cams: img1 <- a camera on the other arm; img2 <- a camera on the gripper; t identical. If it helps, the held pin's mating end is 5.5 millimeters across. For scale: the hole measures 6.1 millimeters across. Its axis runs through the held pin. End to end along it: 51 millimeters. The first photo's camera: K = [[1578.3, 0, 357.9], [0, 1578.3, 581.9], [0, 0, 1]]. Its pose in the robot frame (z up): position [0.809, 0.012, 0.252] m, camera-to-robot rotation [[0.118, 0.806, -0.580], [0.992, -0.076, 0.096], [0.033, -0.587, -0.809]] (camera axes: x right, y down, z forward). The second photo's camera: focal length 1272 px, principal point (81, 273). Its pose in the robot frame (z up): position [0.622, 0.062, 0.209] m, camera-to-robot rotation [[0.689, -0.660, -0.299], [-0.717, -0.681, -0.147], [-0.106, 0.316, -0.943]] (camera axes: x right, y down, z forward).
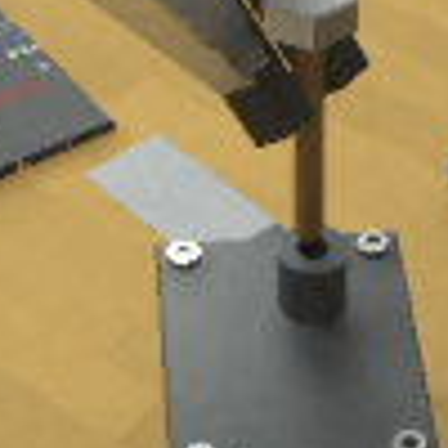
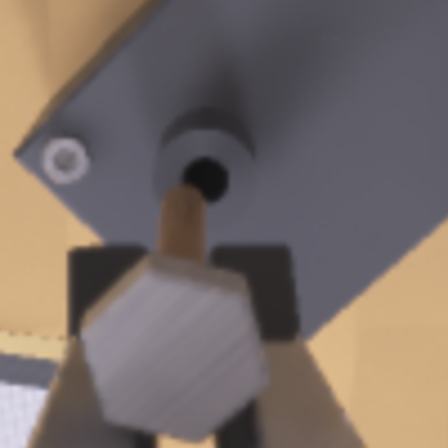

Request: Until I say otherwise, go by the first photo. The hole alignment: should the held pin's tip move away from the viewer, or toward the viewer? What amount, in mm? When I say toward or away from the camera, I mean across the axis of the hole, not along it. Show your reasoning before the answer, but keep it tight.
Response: The first photo: leading end at (308, 231), hole at (313, 248)
The second photo: leading end at (183, 206), hole at (204, 181)
Let g be the gap along the axis, d the offset away from the first photo's camera, and s the offset to the right in the first photo
s ≈ -0.8 mm
In the first photo it looks 3.1 mm out along the axis: 0.74 g + 0.67 d = 3.1
In the second photo it looks -2.5 mm across the axis (right is positive): -0.75 d - 0.66 s = -2.5
Solving: g = 0.5 mm, d = 4.0 mm
Final answer: toward, 4.0 mm
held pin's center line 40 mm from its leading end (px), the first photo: (308, 44)
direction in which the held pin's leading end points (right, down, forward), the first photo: [-0.02, 0.58, 0.82]
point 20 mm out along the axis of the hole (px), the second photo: (202, 226)
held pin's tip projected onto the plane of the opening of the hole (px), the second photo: (183, 205)
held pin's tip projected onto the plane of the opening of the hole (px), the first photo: (308, 233)

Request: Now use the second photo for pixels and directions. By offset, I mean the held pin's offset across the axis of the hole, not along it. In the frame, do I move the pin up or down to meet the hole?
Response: up

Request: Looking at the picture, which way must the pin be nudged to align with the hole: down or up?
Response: Up

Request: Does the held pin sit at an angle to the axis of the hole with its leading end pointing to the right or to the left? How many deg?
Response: left, 1°
